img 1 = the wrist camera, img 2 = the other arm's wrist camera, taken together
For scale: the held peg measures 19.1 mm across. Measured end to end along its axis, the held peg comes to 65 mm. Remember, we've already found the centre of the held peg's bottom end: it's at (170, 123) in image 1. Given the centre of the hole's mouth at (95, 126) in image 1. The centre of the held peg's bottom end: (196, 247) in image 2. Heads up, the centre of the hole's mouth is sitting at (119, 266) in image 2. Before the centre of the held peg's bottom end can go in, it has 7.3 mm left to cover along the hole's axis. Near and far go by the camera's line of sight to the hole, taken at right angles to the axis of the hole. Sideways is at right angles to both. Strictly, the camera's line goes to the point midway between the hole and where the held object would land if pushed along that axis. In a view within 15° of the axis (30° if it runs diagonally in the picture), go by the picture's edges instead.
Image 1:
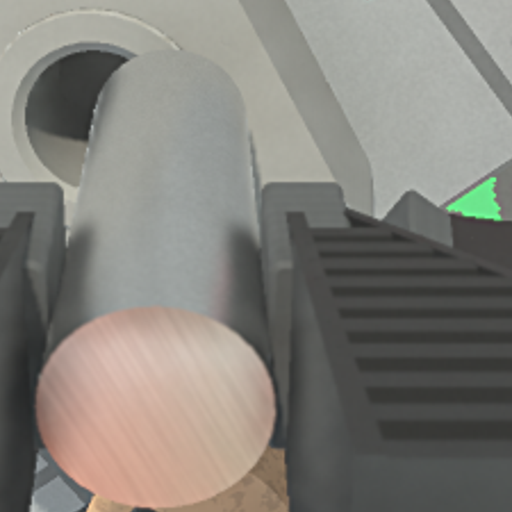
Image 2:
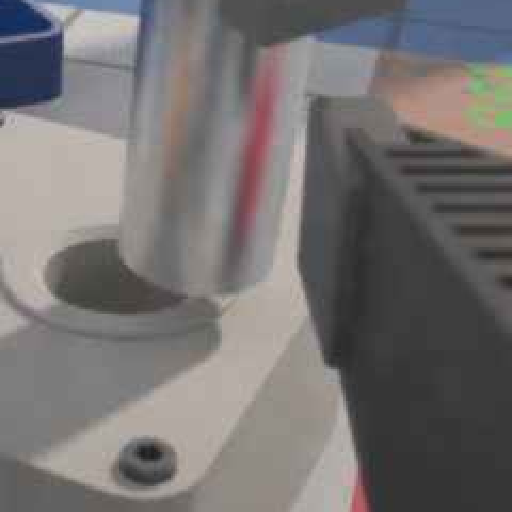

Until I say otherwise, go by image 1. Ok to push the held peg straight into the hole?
Not yet. Tilt the held peg's tail end 7° to the left, pivoting on its leading end. Move the held peg 8.3 mm to the left and 7.7 mm away from the viewer. Then guide it straight in.
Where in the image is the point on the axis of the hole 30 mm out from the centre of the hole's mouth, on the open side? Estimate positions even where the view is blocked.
(46, 209)
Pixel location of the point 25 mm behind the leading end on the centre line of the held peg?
(166, 205)
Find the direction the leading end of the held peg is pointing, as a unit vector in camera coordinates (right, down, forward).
[0.00, -0.44, 0.90]
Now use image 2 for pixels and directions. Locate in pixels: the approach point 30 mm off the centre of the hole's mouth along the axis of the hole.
(131, 48)
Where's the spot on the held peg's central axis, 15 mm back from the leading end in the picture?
(210, 142)
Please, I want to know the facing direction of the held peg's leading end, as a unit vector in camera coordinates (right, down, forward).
[-0.06, 0.83, 0.55]
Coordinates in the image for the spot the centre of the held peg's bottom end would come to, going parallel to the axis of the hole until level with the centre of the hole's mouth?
(191, 298)
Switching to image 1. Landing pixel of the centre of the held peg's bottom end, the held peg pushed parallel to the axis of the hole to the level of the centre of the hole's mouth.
(178, 105)
